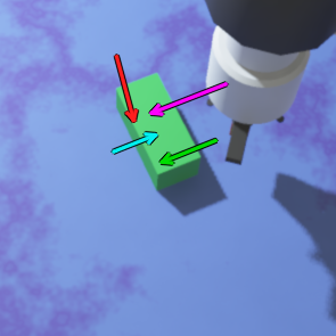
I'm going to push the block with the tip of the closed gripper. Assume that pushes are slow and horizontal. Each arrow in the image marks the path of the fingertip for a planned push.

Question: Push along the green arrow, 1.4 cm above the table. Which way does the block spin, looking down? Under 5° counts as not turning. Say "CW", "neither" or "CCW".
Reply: CW
